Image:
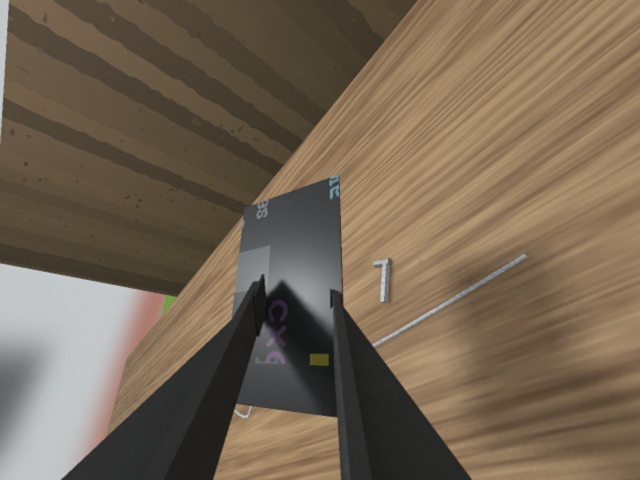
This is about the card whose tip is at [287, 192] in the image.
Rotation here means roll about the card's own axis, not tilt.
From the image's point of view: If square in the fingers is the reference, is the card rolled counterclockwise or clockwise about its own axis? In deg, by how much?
Counterclockwise, 32°
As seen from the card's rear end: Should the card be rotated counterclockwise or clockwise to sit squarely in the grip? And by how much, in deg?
Clockwise, 32°
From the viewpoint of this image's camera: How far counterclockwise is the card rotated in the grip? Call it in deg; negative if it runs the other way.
32
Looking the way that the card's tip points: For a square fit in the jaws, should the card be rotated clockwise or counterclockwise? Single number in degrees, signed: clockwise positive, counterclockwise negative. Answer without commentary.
32
